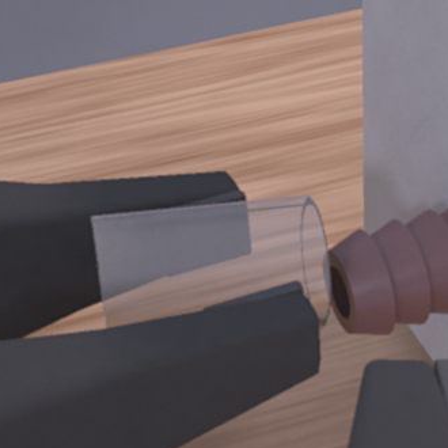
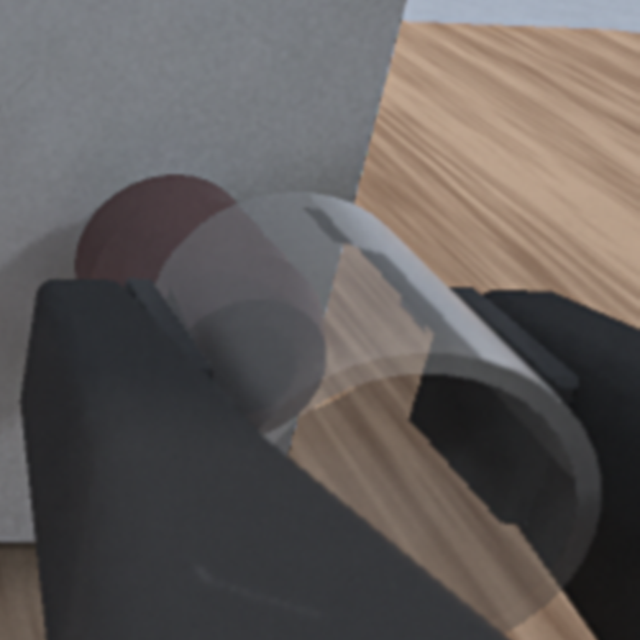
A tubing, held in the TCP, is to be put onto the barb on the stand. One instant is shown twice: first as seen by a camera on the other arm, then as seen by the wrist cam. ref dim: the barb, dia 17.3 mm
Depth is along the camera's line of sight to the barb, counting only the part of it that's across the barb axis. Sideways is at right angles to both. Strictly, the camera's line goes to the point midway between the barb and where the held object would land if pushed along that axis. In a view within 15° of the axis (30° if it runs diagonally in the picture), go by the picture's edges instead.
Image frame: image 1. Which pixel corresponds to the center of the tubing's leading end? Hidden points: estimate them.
(315,262)
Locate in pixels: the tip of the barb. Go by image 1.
(339,292)
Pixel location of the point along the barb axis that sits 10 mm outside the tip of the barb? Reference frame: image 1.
(279,310)
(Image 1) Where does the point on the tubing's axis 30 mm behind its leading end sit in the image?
(114,285)
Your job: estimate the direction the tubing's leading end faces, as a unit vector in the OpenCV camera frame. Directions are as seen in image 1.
[0.97, -0.13, 0.19]
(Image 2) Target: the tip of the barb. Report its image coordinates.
(245,371)
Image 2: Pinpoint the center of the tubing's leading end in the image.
(280,314)
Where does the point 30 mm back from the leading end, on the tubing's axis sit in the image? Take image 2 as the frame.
(397,497)
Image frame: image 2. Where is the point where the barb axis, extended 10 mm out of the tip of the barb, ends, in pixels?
(290,434)
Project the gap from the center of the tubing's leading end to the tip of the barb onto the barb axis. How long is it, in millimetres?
3.8 mm
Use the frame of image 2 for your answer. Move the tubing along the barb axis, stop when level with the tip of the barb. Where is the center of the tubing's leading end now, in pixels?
(263,293)
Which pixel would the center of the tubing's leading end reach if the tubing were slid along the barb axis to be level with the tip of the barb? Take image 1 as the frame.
(338,256)
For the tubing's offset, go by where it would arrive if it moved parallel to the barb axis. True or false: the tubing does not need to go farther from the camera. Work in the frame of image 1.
False
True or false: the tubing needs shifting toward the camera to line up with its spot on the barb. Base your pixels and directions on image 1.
False
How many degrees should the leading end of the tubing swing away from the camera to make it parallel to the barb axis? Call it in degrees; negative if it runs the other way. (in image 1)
4
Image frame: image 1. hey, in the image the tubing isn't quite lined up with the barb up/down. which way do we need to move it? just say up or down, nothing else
down
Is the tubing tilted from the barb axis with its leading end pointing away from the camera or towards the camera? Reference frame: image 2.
away
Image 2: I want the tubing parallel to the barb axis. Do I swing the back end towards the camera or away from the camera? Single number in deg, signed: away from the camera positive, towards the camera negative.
10
